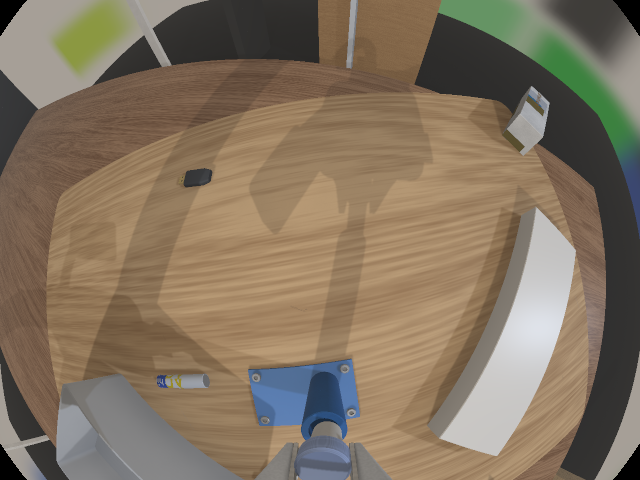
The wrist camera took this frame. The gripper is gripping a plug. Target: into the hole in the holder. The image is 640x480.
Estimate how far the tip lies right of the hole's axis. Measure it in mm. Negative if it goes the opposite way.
1
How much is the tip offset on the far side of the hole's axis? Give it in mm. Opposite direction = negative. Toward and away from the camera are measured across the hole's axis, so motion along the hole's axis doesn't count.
-1
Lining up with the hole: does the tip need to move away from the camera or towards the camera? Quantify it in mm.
Away, 1 mm
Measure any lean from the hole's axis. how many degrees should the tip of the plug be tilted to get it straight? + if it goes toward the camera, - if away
+2°
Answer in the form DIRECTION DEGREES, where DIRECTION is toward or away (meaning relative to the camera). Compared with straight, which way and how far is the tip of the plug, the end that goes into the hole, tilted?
away 2
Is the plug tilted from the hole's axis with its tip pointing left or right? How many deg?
Right, 4°
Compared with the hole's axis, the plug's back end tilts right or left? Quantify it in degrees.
Left, 4°
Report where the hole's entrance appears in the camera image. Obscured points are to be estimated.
(324, 430)
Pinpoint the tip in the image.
(327, 432)
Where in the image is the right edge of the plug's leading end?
(341, 432)
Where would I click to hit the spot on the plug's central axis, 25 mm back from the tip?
(322, 467)
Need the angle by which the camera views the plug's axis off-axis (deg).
29°
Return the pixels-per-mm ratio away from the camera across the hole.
1.9
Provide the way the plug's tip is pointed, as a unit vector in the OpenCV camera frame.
[0.08, 0.31, 0.95]
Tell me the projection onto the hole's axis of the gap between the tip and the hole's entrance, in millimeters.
3 mm
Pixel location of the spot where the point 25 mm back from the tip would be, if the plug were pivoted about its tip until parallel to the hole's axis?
(328, 469)
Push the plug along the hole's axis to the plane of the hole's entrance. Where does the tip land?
(327, 429)
